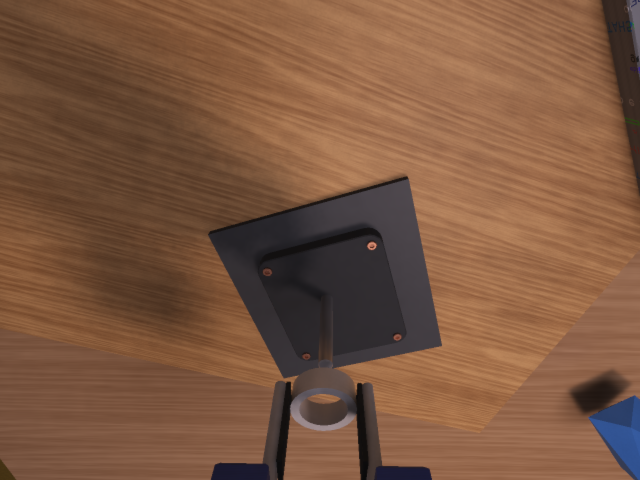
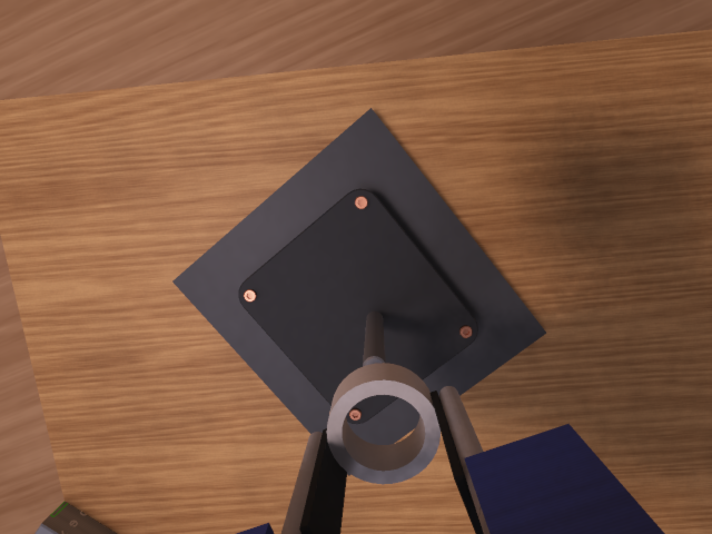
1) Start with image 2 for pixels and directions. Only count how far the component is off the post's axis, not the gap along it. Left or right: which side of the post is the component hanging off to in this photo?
right
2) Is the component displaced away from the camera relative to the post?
Yes
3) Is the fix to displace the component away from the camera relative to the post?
No
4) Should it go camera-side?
Yes.
